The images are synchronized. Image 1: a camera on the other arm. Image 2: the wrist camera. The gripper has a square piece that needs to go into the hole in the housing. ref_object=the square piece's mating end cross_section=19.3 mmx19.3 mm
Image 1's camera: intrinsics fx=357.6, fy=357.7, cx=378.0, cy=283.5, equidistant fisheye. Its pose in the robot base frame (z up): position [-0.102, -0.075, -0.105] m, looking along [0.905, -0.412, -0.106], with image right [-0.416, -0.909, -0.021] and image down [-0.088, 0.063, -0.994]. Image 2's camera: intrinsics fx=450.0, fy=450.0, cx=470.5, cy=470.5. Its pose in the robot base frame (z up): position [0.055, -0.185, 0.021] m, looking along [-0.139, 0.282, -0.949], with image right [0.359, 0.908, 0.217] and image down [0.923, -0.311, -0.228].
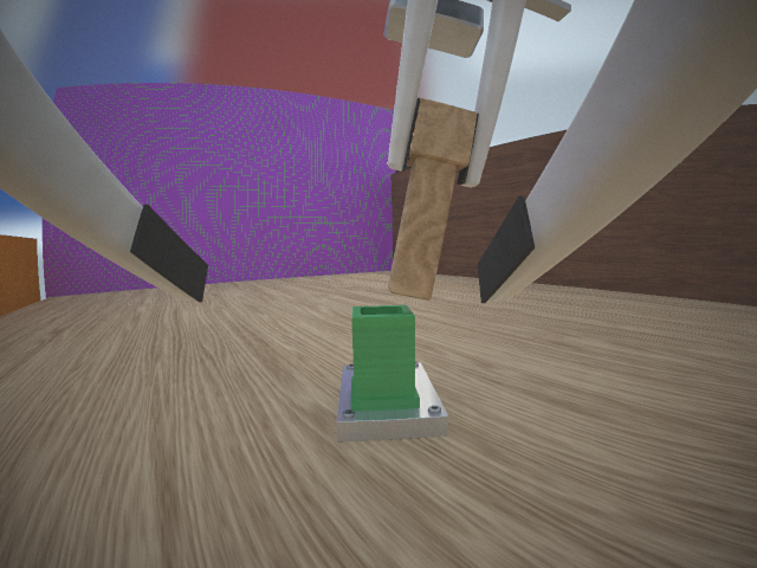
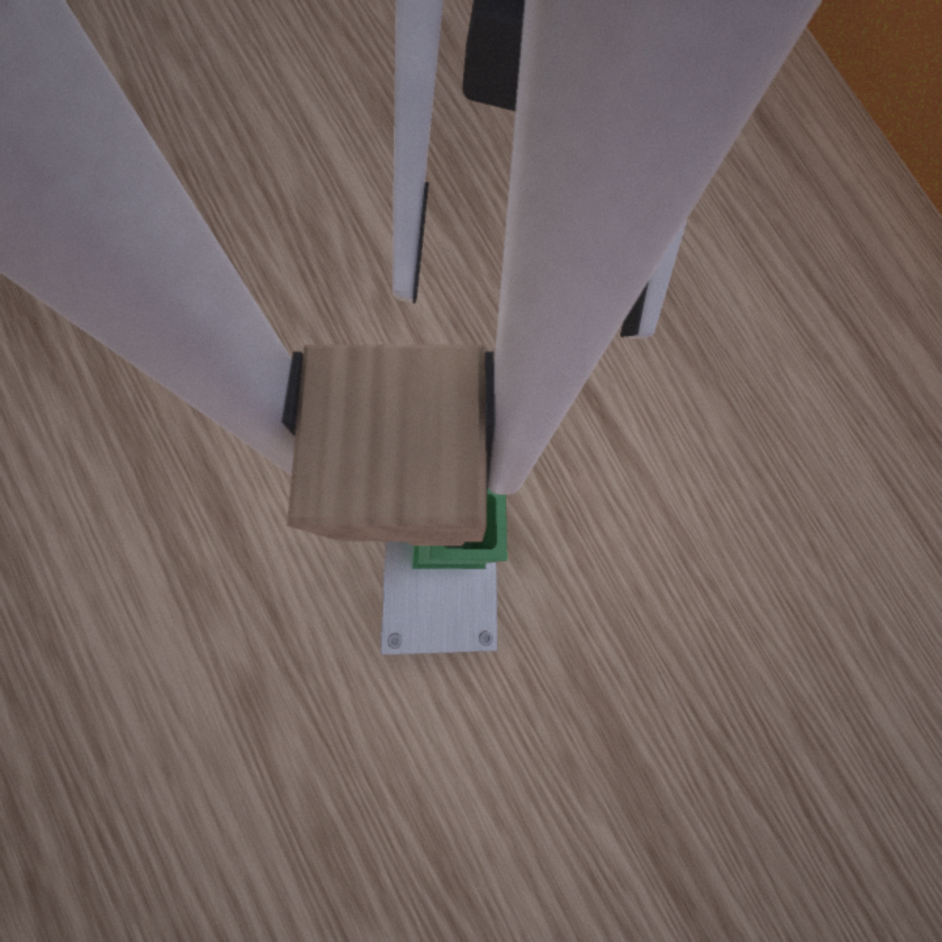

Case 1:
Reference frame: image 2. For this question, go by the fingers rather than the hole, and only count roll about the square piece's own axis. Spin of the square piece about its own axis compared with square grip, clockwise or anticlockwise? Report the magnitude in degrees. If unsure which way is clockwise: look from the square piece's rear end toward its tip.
0°
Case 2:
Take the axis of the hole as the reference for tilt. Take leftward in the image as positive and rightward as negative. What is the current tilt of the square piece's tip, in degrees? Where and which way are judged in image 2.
-13°
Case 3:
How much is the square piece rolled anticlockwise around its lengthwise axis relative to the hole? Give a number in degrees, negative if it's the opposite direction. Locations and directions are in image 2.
0
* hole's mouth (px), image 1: (381, 310)
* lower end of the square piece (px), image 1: (408, 294)
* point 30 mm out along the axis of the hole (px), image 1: (380, 246)
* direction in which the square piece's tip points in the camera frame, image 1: [-0.20, 0.98, 0.09]
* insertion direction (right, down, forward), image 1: [0.02, 0.99, 0.11]
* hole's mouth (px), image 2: (469, 520)
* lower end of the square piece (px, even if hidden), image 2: (437, 516)
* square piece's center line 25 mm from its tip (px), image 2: (430, 504)
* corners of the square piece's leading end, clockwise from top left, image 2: (411, 490), (463, 490), (463, 543), (409, 543)
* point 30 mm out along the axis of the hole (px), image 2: (491, 508)
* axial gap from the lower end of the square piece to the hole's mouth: 7.3 mm
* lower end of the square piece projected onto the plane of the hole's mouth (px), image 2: (434, 519)
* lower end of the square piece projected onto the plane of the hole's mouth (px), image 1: (408, 309)
